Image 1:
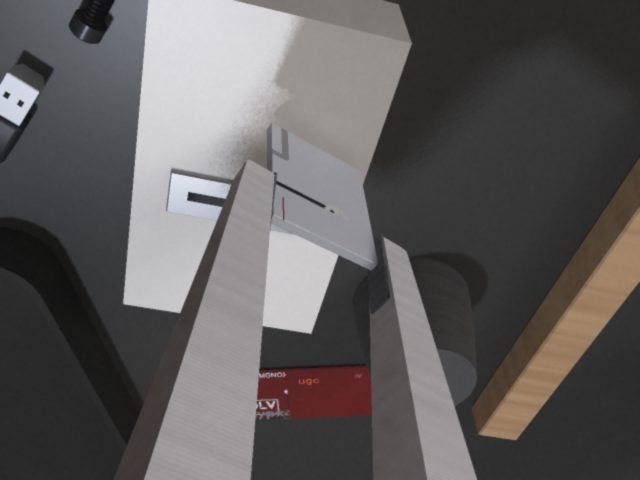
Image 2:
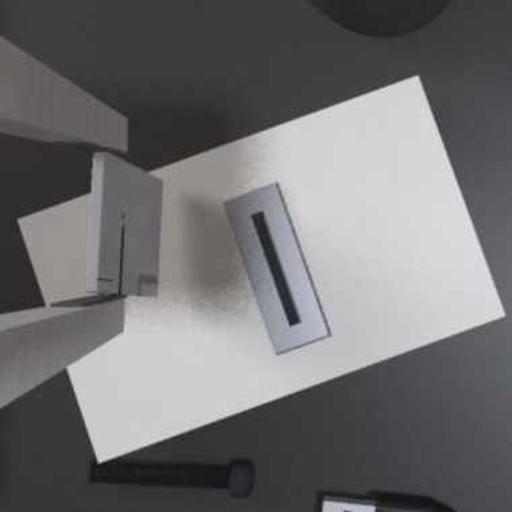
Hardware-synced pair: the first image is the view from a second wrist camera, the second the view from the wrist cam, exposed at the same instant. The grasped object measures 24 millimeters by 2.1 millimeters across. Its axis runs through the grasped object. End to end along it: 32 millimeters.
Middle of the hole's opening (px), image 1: [238, 205]
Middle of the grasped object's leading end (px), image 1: [314, 150]
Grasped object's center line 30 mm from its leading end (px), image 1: [324, 237]
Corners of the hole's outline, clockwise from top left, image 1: [188, 191], [288, 210], [286, 219], [186, 200]
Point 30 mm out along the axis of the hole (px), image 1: [226, 289]
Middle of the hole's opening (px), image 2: [276, 268]
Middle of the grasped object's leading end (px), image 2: [155, 238]
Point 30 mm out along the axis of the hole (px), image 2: [243, 269]
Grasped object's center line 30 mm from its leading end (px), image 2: [99, 222]
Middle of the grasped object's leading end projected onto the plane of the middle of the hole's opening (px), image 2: [159, 238]
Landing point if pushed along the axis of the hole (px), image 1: [314, 144]

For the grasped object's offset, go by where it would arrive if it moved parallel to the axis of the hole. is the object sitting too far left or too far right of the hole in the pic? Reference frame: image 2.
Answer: too far left

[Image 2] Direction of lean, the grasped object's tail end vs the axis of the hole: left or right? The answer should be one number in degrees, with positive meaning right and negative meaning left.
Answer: 1

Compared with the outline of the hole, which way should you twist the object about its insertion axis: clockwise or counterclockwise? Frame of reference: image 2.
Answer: Twist it counterclockwise.

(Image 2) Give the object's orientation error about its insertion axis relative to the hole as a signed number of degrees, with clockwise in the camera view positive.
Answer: 20°

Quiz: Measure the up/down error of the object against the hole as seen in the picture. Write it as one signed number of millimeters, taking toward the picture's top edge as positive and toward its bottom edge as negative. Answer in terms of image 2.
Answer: +6.2 mm

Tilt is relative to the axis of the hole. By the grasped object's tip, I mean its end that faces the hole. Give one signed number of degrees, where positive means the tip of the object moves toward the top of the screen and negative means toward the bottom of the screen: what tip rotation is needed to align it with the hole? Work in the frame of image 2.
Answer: 3

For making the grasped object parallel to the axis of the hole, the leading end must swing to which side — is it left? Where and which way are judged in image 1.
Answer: No
